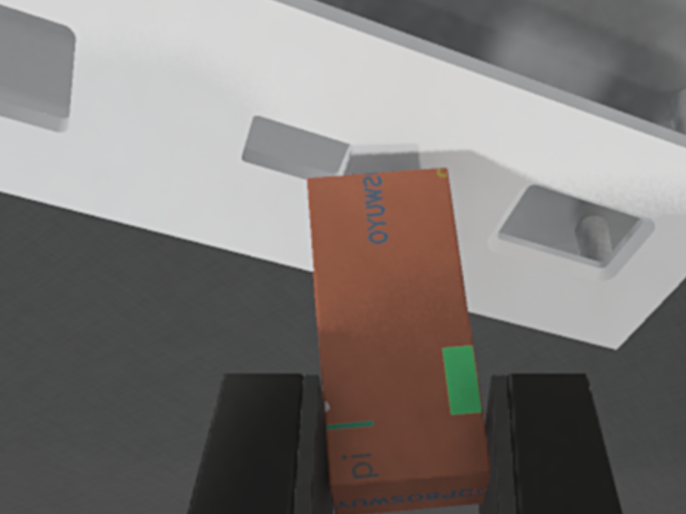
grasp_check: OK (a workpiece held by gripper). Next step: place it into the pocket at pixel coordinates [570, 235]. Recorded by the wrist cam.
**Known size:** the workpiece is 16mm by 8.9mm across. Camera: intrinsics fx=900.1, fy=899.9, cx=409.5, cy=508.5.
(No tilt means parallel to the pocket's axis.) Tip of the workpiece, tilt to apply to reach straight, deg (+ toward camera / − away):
-8°
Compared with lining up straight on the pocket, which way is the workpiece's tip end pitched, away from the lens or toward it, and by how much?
Toward the lens, 8°
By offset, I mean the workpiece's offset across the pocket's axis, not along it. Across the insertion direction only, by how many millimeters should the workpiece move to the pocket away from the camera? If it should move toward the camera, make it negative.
+13.9 mm
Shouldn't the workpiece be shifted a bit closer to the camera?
No
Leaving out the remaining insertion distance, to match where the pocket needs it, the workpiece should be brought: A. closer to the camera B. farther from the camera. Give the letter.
B
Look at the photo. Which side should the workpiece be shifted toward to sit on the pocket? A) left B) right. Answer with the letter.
B
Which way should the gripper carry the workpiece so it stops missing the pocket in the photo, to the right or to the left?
It should carry it to the right.
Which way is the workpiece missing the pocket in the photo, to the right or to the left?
It's missing it to the left.
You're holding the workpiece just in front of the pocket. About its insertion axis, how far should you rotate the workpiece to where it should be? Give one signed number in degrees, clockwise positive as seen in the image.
+22°
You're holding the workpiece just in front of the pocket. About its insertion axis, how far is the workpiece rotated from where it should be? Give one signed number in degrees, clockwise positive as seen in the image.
-22°
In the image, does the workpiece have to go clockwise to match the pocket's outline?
Yes.
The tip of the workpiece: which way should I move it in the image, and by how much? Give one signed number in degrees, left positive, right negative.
-4°
